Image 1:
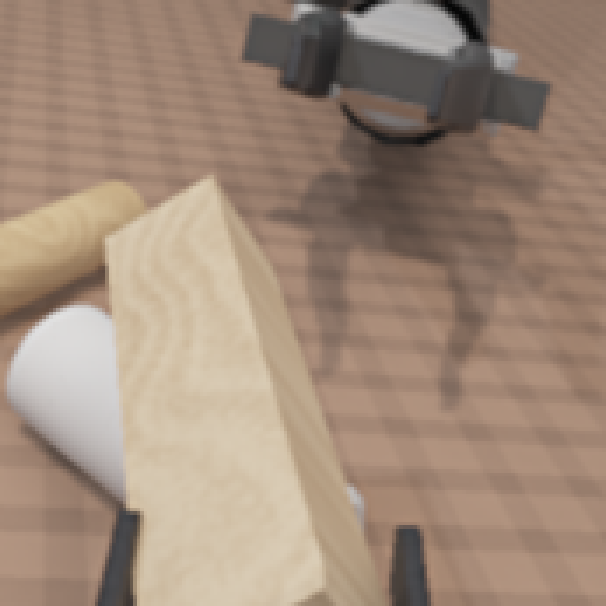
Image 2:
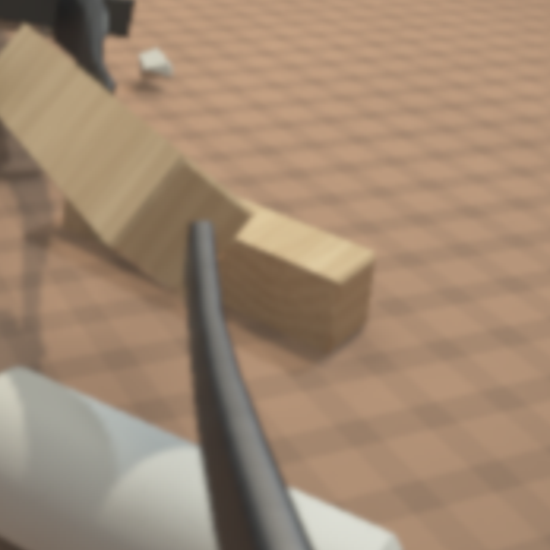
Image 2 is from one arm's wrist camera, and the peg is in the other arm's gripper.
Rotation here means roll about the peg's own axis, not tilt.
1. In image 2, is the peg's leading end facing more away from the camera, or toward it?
Toward
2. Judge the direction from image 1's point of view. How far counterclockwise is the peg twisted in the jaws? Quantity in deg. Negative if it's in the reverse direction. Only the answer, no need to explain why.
32
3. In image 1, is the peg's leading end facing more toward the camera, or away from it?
Away
